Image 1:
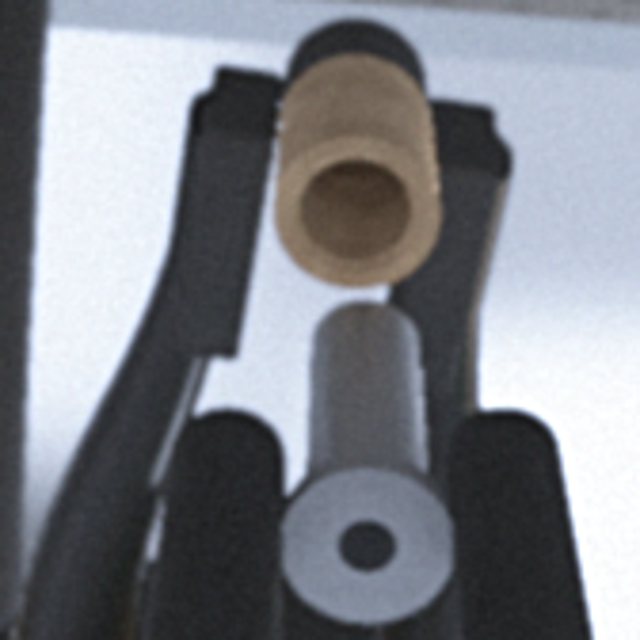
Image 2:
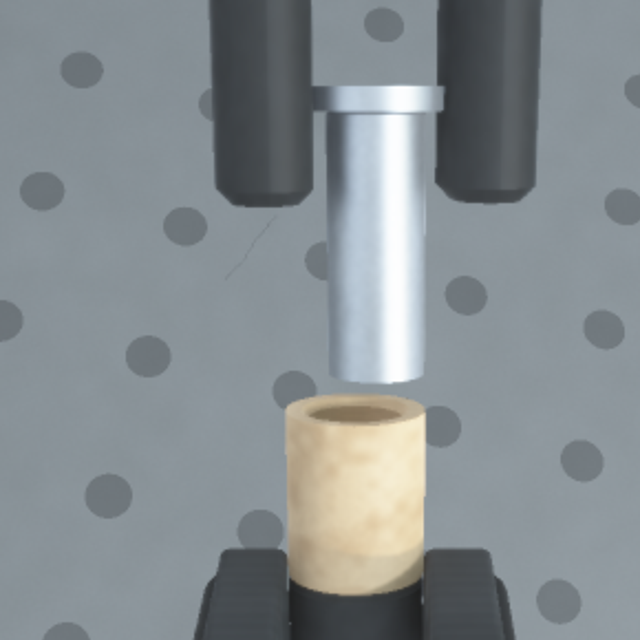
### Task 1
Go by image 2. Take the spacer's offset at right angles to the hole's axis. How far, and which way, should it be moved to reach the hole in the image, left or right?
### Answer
2.0 mm left

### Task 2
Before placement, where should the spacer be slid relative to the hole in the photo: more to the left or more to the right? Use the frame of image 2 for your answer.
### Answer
It should be slid more to the left.

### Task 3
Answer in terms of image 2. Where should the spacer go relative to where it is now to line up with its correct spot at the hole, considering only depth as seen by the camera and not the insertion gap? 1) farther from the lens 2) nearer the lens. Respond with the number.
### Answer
1

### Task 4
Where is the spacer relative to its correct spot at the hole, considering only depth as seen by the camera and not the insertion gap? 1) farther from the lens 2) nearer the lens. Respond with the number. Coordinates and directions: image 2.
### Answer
2
